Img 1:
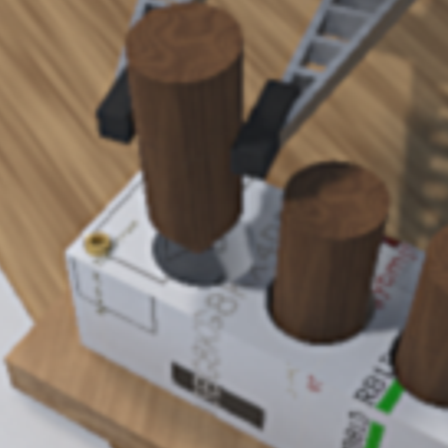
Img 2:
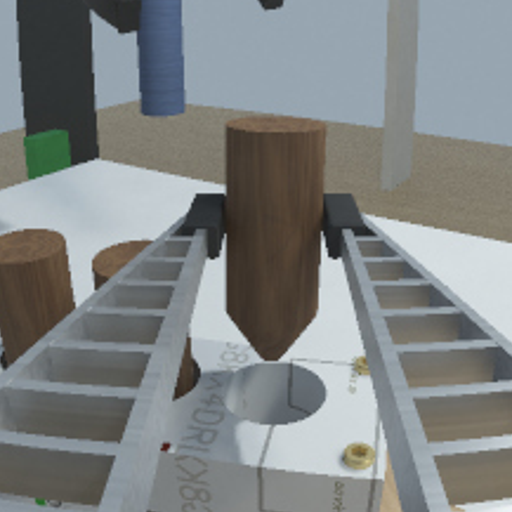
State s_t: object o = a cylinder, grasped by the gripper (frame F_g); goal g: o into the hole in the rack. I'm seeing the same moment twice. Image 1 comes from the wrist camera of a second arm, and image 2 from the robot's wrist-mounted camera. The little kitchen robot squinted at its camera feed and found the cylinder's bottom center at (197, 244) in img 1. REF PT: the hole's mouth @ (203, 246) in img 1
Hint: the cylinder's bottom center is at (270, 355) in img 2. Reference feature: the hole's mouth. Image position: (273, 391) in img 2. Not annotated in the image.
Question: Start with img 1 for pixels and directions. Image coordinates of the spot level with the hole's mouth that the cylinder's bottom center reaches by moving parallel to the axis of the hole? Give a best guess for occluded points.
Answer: (198, 264)

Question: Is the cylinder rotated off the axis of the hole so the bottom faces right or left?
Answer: right

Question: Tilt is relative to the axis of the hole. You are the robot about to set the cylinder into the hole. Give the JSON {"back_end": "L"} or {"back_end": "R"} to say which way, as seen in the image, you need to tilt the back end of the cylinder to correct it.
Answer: {"back_end": "R"}

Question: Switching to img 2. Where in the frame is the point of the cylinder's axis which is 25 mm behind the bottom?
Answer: (273, 257)

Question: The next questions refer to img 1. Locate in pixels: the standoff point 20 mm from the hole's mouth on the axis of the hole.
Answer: (203, 183)

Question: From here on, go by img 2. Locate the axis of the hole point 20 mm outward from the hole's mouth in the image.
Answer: (273, 319)

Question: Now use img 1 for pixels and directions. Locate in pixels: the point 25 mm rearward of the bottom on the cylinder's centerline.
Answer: (192, 163)

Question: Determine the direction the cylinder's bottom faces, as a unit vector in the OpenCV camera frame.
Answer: [0.09, 0.49, 0.87]

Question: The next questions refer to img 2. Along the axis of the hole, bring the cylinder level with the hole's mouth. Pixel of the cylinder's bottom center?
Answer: (270, 377)

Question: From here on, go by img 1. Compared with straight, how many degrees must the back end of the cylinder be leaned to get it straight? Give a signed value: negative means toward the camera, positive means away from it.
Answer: +2°

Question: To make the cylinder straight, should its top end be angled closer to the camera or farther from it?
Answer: It should be angled farther from the camera.

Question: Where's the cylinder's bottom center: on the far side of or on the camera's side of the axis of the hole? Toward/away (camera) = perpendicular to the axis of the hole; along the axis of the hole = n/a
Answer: camera's side

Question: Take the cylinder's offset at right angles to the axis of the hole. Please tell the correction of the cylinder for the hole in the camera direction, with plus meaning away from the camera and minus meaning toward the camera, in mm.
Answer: +5.2 mm
